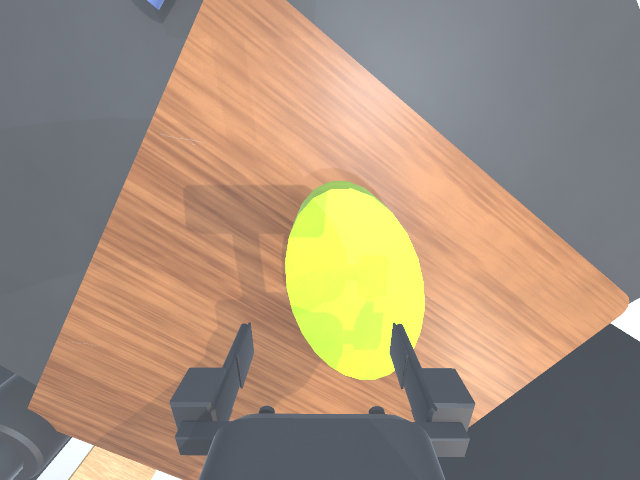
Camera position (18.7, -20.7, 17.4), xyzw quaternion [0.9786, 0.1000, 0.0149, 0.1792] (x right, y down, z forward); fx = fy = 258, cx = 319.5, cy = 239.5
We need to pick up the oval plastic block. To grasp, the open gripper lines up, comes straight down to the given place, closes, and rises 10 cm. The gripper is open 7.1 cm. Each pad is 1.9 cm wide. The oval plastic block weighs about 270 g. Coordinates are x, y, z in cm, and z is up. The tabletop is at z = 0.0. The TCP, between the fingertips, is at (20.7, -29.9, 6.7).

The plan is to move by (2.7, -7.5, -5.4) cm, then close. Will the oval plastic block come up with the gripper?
No.
